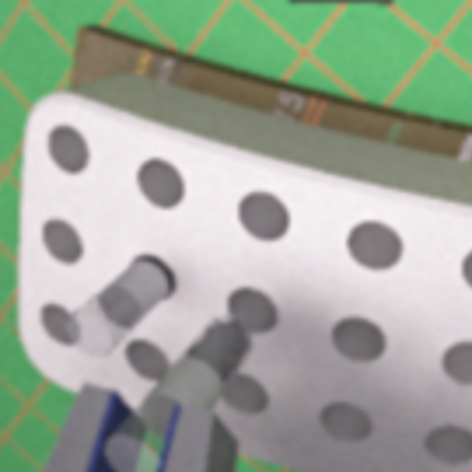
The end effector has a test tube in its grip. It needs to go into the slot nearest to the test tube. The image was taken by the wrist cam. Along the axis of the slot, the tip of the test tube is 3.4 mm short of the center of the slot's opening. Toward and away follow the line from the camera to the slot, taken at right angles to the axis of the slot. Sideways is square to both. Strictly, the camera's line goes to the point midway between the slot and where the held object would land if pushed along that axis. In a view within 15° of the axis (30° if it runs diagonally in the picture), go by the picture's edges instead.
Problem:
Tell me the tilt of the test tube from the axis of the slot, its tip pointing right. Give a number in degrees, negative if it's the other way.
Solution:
0
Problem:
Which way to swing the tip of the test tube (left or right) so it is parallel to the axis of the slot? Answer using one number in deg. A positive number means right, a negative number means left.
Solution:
0
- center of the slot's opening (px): (252, 310)
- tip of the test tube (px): (243, 319)
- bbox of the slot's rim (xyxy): [226, 286, 278, 333]
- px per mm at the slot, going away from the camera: 4.2
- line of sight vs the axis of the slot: 34°
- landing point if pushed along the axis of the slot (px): (249, 311)
